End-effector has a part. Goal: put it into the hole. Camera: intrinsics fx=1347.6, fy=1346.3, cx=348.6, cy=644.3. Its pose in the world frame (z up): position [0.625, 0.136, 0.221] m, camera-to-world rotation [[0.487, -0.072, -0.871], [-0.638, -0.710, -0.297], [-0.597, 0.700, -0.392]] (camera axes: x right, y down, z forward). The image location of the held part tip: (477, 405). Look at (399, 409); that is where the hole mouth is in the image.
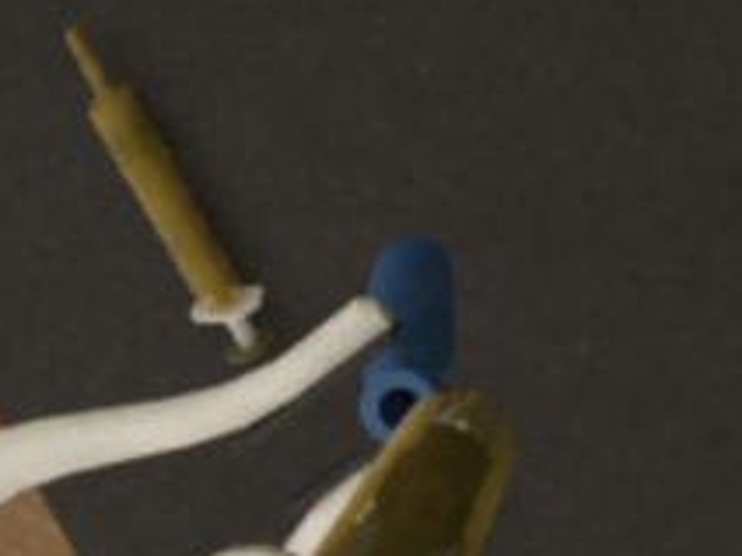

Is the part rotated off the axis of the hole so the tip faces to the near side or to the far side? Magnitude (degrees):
0°
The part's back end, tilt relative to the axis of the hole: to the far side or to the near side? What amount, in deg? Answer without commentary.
0°
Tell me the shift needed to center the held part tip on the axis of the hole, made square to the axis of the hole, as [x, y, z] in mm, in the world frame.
[-6.5, 4.7, 6.8]
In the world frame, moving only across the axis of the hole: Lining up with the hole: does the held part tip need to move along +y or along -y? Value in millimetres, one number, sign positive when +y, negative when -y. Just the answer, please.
5
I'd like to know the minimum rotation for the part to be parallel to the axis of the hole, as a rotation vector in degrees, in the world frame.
[4, 7, -4]
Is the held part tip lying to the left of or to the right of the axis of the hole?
Right
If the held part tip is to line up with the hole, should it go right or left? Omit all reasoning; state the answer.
Left
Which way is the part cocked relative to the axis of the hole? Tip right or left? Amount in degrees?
Right, 9°
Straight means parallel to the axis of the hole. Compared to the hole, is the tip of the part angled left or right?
Right.
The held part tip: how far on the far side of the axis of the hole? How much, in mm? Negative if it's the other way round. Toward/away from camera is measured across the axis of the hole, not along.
-2
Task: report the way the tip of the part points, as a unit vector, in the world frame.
[-0.63, -0.10, -0.77]
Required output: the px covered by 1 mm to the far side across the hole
7.2
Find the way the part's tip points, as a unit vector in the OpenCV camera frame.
[0.22, -0.42, 0.88]
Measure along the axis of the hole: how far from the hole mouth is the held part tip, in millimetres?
6 mm
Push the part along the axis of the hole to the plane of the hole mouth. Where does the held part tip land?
(475, 392)
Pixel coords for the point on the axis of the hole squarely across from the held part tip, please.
(398, 422)
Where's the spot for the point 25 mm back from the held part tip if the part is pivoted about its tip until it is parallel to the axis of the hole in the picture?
(482, 465)
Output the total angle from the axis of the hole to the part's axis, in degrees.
9°
